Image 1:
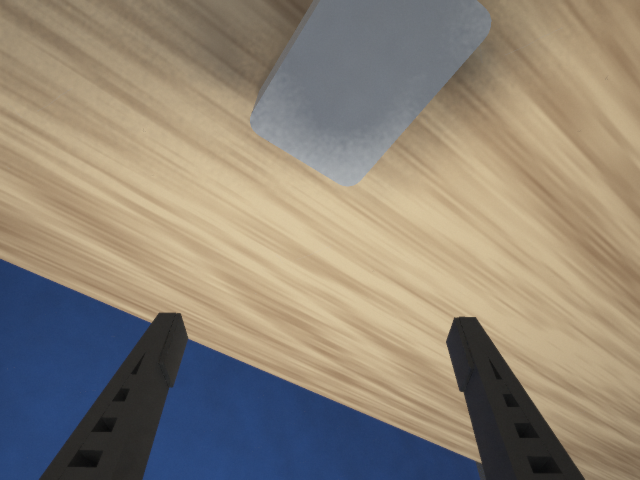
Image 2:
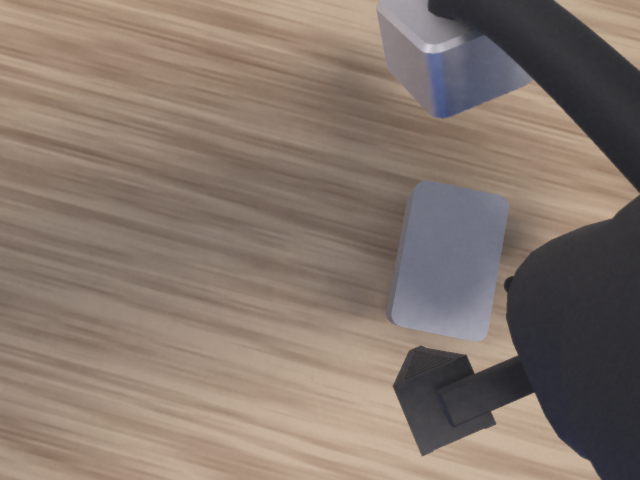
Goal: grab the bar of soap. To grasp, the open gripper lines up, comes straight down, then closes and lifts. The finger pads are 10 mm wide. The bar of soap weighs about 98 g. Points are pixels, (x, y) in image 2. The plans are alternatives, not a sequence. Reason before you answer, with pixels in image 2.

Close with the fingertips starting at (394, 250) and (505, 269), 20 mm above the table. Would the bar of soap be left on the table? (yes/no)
Way in: clear.
The fingers overlap it by 5 mm from their tips.
Width at the pads: 55 mm
Once gripped, the pads press on it head-on.
Weight: about 98 g
Center of mass: (445, 261), 1 mm horizontally from the middle of where it's gripped
The pads can hold that.
Answer: no

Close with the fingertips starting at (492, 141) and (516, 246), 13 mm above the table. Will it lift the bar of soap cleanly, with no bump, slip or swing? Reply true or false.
Way in: clear.
The fingers overlap it by 12 mm from their tips.
They only catch its edge, so the first finger pushes it aside.
Answer: false

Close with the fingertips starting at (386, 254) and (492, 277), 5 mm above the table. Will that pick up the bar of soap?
Way in: clear.
The fingers overlap it by 20 mm from their tips.
Width at the pads: 55 mm
Once gripped, the pads press on it head-on.
Weight: about 98 g
Center of mass: (445, 261), 3 mm horizontally from the middle of where it's gripped
The pads can hold that.
Answer: Yes

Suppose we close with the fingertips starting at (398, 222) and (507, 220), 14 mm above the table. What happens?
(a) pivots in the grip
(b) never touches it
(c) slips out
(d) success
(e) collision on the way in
Way in: clear.
The fingers overlap it by 11 mm from their tips.
Width at the pads: 58 mm
Once gripped, the pads press on it about 10° from head-on.
Weight: about 98 g
Center of mass: (445, 261), 25 mm horizontally from the middle of where it's gripped
The pads can hold that.
Answer: d

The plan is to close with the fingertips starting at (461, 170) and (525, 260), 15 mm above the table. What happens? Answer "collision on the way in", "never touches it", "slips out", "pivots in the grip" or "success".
Way in: clear.
The fingers overlap it by 10 mm from their tips.
They meet a corner or a slope.
That's too steep for friction to hold.
Answer: slips out

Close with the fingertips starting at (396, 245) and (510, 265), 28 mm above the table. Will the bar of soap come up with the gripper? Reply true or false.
Way in: clear.
Between the pads: nothing. They close 3 mm short of it.
Answer: false
